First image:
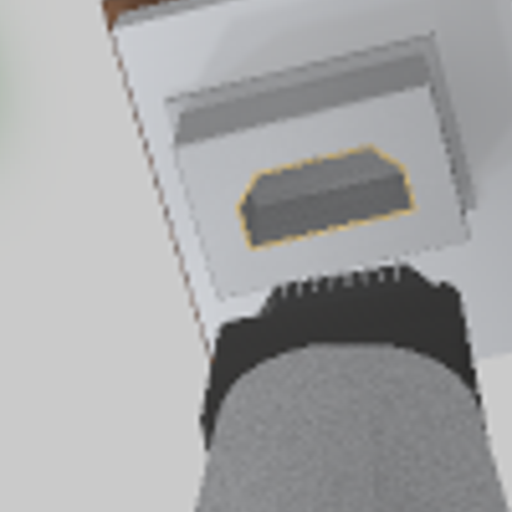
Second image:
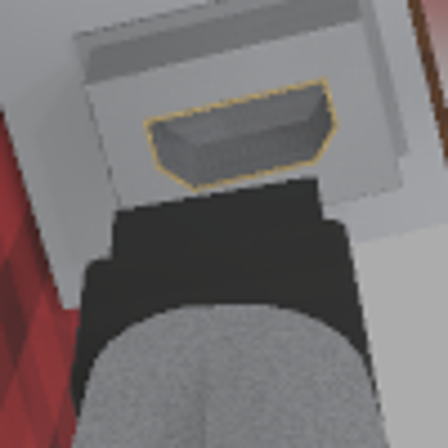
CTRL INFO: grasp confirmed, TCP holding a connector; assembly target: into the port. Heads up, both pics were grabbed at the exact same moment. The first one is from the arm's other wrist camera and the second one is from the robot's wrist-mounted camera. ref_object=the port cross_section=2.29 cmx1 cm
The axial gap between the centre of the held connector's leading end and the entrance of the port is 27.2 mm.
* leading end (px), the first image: [347, 310]
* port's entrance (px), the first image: [322, 195]
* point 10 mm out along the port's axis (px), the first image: [323, 228]
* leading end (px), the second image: [223, 228]
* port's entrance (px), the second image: [244, 138]
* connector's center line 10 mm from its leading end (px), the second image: [224, 283]
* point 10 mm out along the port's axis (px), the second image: [246, 174]
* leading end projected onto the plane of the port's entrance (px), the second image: [222, 123]
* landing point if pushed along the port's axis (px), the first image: [343, 208]
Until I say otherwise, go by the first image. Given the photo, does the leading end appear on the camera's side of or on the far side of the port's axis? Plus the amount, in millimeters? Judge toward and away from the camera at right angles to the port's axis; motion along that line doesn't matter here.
far side, 2.0 mm
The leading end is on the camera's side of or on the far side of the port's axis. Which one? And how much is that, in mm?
far side, 2.0 mm
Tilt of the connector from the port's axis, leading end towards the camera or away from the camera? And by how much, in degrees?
away, 4.3°
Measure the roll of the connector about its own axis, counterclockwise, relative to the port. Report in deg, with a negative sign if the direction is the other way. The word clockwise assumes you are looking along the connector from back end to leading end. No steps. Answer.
-3.4
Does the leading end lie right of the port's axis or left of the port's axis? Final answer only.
right
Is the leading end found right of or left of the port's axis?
right
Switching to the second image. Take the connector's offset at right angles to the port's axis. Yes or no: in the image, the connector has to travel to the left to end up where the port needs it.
No
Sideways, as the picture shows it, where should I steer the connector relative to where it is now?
Further right
